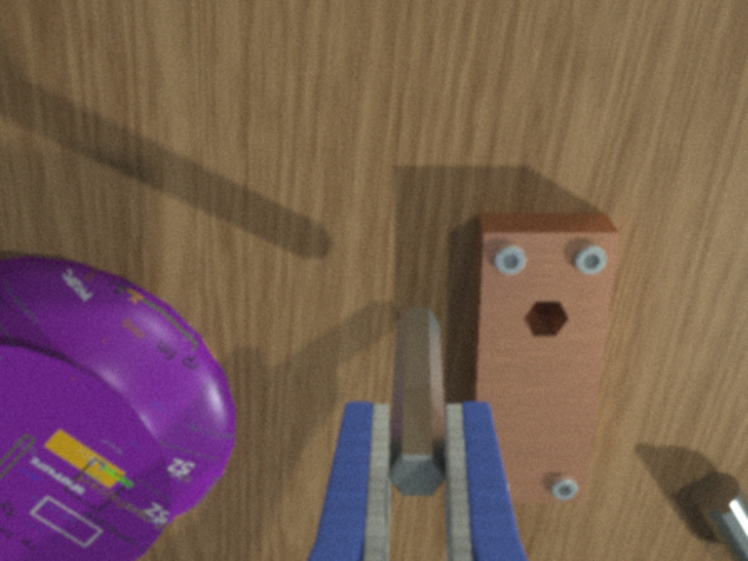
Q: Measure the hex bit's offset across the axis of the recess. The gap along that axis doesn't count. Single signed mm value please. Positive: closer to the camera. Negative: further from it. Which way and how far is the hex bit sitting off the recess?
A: 5.7
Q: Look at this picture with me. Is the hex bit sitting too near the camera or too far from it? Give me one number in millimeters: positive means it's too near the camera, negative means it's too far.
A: +5.7 mm
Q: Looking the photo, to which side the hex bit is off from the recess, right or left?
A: Left
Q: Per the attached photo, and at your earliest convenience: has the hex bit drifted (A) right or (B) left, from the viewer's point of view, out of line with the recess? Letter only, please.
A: B
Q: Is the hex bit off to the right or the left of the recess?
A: It's off to the left.
